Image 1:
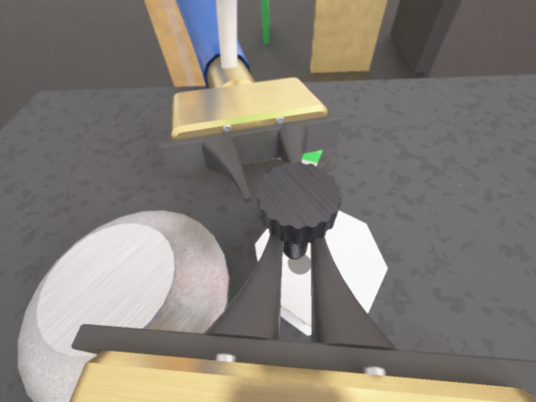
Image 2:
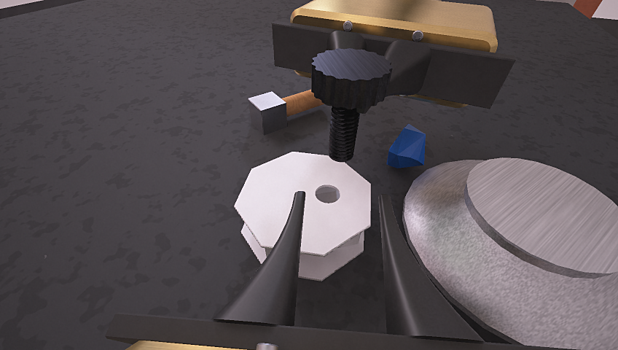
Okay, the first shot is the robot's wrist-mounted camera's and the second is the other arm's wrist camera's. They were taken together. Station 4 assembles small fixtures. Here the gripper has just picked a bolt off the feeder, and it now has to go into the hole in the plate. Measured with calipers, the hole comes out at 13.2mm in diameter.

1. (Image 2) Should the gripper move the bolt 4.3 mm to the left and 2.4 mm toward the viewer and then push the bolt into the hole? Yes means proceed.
Yes. It's already straight, so go ahead.
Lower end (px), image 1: (294, 248)
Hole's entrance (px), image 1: (299, 263)
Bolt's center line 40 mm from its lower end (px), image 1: (298, 196)
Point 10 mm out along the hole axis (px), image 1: (300, 255)
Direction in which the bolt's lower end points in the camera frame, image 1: [0.05, 0.62, 0.78]
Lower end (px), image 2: (340, 154)
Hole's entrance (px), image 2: (327, 193)
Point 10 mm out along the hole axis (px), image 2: (328, 180)
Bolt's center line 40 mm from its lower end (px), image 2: (350, 69)
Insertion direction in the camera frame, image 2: [-0.02, 0.73, 0.69]
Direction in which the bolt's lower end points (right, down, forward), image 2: [-0.01, 0.72, 0.69]
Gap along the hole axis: 25.0 mm
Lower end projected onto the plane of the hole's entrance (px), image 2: (336, 191)
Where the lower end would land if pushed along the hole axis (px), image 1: (292, 268)
